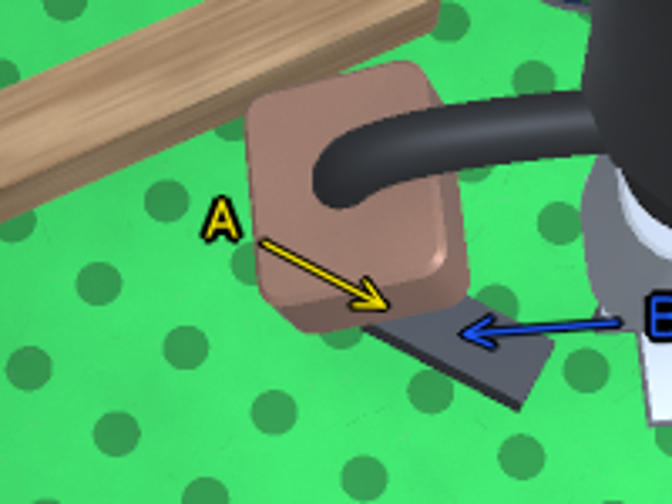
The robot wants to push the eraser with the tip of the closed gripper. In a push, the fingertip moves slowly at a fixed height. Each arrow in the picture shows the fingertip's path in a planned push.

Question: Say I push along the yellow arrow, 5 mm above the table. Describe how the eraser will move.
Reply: It slides along with almost no turn.
